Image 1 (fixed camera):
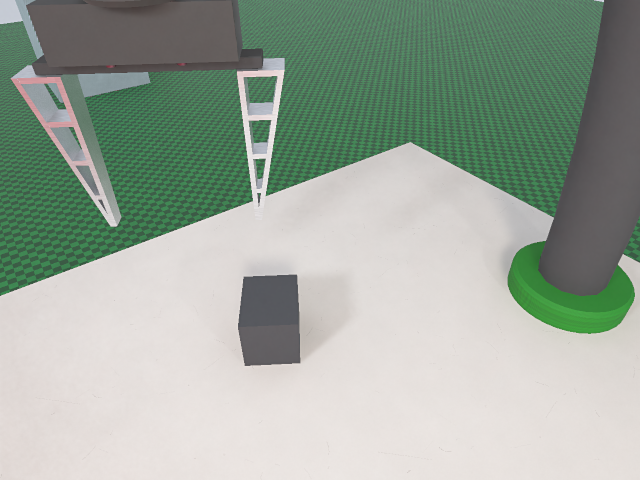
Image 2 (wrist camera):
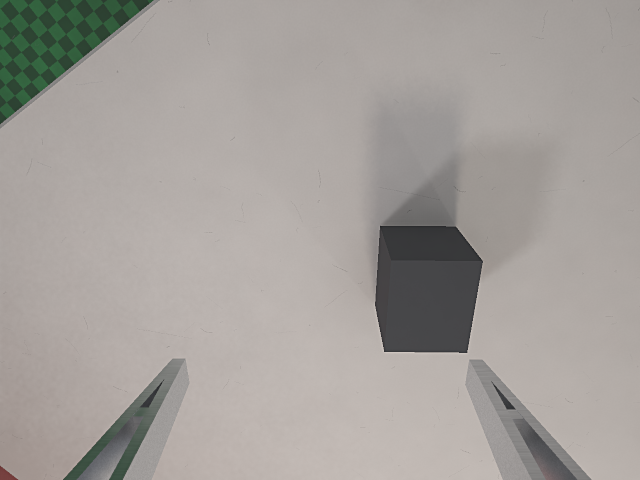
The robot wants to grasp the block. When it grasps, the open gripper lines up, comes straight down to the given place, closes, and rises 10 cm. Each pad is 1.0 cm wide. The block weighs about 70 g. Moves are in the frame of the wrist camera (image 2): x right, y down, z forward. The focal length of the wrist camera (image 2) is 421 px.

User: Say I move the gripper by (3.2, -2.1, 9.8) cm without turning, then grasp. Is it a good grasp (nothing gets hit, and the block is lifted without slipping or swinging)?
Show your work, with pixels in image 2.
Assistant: Open fingertips: (303, 276) and (462, 276)
Their height above the table: 0.3 cm
Way in: clear.
The fingers overlap it by 3.9 cm from their tips.
Width at the pads: 3.8 cm
Once gripped, the pads press on it head-on.
Weight: about 70 g
Center of mass: (421, 286), 0.4 cm horizontally from the middle of where it's gripped
The pads can hold that.
Answer: Yes

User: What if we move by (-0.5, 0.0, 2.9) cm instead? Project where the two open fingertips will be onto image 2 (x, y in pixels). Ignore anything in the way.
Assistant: (199, 346) and (427, 347)

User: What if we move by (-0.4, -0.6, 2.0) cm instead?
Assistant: (192, 336) and (434, 336)

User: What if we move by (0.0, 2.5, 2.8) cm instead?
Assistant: (210, 413) and (440, 414)

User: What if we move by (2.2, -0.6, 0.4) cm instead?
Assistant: (259, 348) and (532, 349)

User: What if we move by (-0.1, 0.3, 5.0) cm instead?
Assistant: (222, 341) and (424, 342)

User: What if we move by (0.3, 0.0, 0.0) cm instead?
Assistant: (197, 370) and (477, 372)
